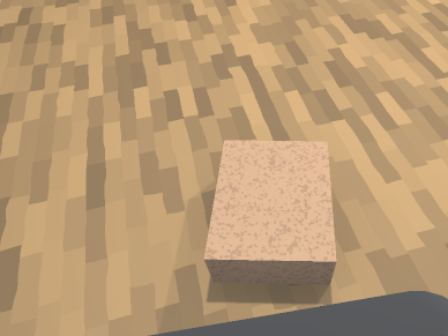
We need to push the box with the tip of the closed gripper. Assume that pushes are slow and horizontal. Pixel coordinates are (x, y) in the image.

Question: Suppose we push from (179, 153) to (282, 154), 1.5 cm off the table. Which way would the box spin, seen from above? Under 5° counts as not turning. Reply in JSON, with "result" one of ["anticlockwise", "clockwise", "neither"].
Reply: {"result": "clockwise"}
